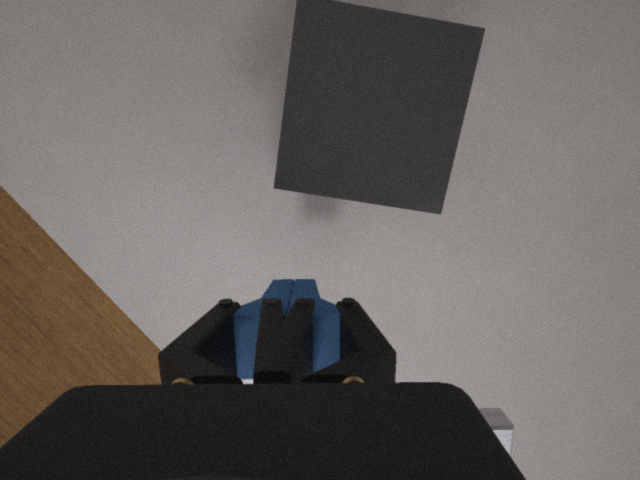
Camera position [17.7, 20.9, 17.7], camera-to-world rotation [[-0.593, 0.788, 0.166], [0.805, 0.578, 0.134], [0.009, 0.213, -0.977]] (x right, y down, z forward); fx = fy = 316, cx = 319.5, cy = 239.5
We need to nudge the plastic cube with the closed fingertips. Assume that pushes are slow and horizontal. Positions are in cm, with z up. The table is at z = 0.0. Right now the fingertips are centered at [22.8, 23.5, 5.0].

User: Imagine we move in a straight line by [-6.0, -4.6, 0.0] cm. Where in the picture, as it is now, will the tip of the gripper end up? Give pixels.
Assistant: [288, 120]

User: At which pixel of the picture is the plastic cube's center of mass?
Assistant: [361, 125]

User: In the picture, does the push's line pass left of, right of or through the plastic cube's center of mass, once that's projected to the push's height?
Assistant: Left of it

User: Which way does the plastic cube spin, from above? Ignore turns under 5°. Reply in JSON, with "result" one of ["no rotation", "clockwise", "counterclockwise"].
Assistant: {"result": "clockwise"}

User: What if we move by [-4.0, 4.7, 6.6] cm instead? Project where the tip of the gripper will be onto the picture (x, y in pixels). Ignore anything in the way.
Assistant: [545, 403]

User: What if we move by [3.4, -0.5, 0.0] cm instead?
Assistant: [241, 356]

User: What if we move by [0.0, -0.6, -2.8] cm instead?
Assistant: [289, 276]

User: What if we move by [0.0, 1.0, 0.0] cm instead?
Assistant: [314, 317]

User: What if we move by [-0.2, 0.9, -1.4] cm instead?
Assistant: [315, 300]

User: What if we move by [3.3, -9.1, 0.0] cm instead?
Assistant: [67, 243]

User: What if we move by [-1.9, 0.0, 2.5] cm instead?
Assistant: [322, 292]

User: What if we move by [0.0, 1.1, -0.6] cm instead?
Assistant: [315, 312]
